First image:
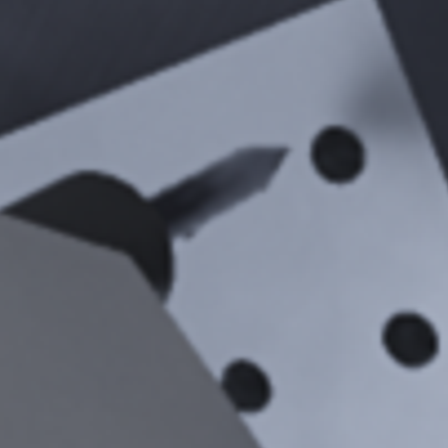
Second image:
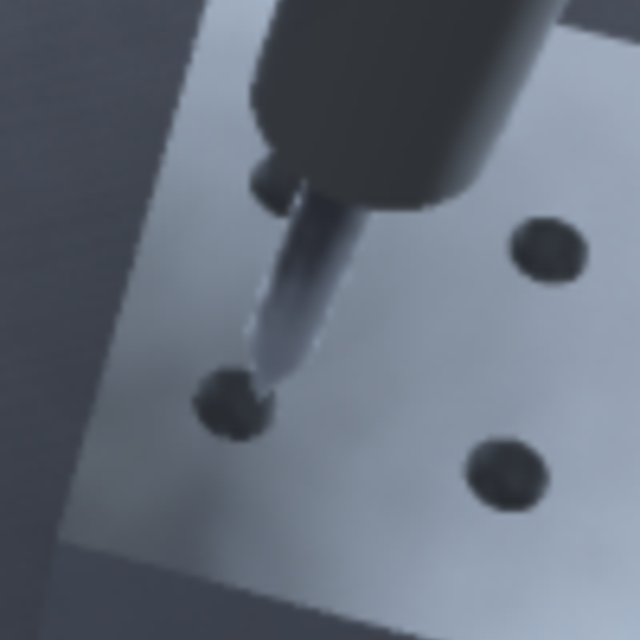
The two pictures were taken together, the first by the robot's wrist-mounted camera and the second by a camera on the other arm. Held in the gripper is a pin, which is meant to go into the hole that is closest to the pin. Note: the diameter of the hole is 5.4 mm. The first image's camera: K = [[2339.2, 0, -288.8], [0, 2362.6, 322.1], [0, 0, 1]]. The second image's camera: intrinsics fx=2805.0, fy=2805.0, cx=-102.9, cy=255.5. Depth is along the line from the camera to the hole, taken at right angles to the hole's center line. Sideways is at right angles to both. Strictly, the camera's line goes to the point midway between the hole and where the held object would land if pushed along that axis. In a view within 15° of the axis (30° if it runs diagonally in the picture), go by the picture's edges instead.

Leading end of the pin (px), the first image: [286, 149]
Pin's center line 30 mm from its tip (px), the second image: [377, 100]
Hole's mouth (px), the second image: [235, 403]
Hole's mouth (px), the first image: [337, 155]
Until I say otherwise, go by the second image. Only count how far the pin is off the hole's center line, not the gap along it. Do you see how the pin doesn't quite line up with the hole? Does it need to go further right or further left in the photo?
It needs to go further left.
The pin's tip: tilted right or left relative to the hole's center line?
Left
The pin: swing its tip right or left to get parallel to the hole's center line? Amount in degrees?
Right, 3 degrees
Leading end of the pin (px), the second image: [259, 394]
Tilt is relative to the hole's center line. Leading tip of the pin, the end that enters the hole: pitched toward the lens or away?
Toward the lens
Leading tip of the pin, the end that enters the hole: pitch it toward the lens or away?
Away
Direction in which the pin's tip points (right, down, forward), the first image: [0.66, -0.32, 0.68]
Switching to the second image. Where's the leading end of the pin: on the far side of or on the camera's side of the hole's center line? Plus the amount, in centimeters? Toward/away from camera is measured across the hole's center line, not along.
Camera's side, 0.2 cm
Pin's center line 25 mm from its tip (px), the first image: [131, 235]
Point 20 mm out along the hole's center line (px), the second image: [284, 230]
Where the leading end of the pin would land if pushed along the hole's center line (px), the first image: [316, 134]
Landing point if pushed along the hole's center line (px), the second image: [246, 439]
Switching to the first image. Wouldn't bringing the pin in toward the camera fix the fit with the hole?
Yes
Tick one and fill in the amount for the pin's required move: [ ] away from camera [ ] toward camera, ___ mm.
Toward camera, 1 mm
